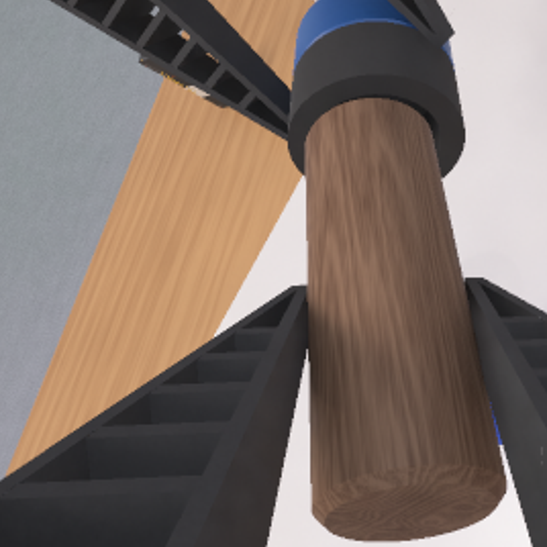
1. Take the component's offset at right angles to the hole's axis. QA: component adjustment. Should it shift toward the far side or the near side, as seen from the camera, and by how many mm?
Far side, 8.4 mm

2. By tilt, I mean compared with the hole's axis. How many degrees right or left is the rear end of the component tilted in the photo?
3.4° right.

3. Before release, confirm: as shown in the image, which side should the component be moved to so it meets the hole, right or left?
Right

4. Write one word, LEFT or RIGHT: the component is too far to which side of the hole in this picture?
LEFT

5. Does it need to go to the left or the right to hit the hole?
right
